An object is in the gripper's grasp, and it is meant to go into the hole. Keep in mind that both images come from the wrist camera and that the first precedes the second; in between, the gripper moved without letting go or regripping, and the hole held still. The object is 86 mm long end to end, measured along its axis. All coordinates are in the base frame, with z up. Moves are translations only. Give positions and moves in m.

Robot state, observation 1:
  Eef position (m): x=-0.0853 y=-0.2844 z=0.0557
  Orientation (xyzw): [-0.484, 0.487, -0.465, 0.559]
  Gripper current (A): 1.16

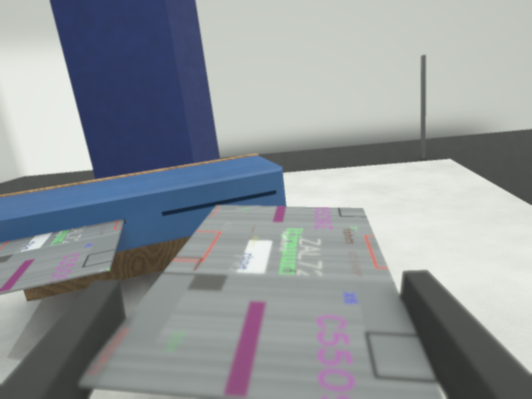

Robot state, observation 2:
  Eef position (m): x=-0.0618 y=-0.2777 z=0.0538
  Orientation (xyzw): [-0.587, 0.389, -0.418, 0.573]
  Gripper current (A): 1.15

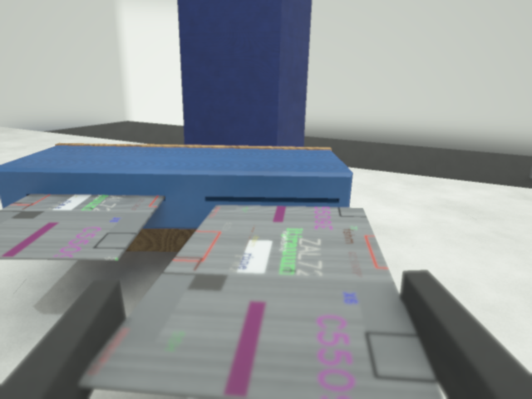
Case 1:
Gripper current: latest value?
1.15 A
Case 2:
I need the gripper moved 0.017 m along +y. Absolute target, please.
x=-0.0618 y=-0.2607 z=0.0538
